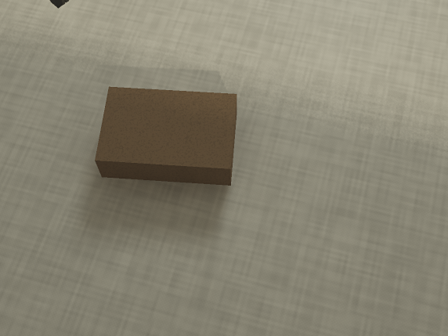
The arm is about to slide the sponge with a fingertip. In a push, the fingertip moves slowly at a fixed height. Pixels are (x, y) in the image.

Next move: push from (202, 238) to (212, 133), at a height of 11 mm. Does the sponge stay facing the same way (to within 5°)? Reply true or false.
false

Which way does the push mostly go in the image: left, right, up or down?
up
